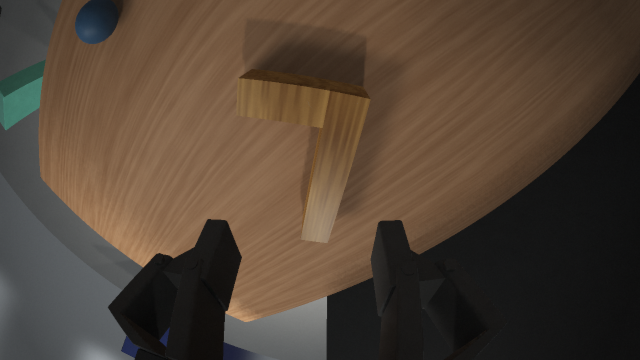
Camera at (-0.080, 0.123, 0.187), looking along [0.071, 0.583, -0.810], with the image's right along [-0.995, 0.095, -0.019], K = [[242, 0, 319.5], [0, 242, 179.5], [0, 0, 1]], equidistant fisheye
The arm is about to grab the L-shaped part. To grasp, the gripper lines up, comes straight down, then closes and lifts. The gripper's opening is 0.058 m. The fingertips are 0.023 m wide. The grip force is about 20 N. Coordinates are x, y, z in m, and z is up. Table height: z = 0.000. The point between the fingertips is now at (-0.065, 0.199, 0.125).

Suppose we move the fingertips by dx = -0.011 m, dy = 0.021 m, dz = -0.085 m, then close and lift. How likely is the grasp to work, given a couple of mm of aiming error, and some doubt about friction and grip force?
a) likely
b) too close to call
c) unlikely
c

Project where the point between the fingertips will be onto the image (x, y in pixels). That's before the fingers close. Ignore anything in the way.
(329, 169)
